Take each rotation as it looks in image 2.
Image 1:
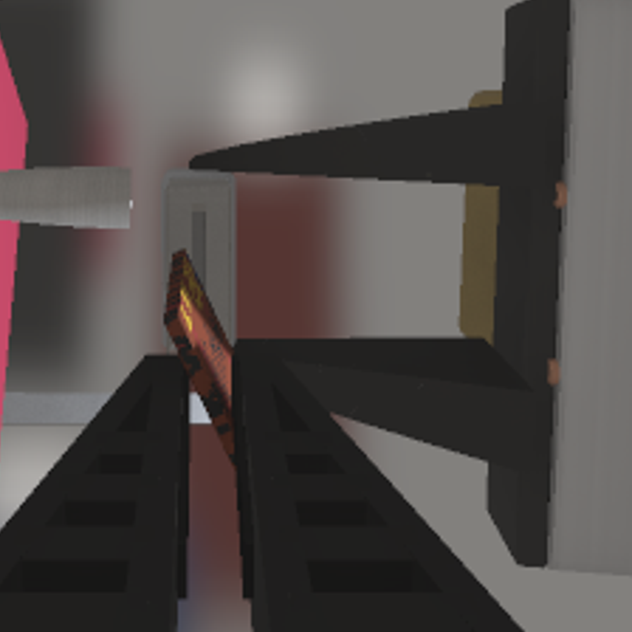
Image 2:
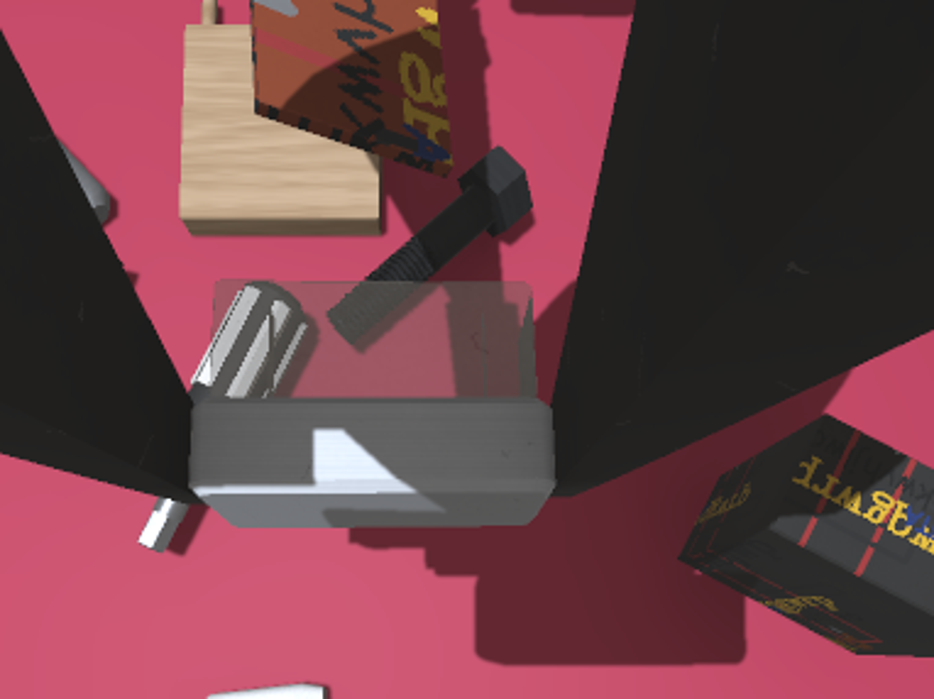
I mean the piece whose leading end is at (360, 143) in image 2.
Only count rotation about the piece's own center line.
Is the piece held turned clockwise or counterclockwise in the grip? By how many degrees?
clockwise, 25°

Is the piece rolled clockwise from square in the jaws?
yes
